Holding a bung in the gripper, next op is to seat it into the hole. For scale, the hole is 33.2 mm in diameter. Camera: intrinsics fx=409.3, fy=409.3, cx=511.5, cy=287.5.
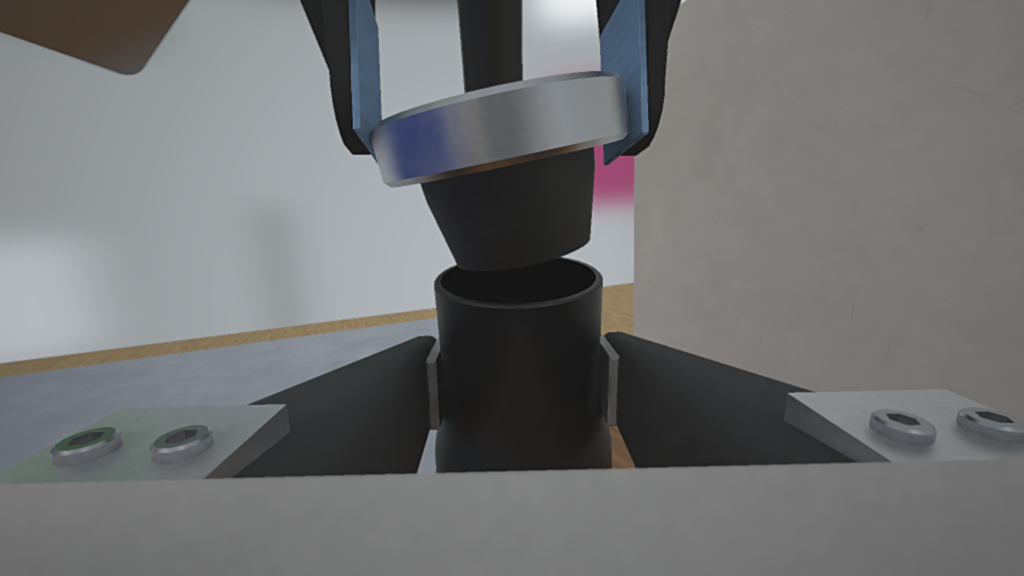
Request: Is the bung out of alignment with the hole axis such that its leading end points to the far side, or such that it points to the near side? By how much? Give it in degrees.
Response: 1° to the near side
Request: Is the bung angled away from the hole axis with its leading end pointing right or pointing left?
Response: right
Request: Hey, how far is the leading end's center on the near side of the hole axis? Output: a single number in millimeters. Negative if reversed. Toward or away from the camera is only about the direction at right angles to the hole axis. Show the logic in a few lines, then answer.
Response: Leading end at (522, 248), hole at (518, 275)
Gap along the axis ≈ 7.0 mm
Pushed straight in, it lands at (523, 281)
Its miss has a component of 6.2 px to the near side
Scale that way ≈ 1.47 px/mm
Offset = 6.2 / 1.47 = 4.2 mm
So: 4.2
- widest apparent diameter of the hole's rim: 155 px
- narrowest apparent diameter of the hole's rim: 48 px
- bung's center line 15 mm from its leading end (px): (507, 172)
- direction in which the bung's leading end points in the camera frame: [0.20, 0.93, 0.31]
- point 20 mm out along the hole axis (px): (515, 180)
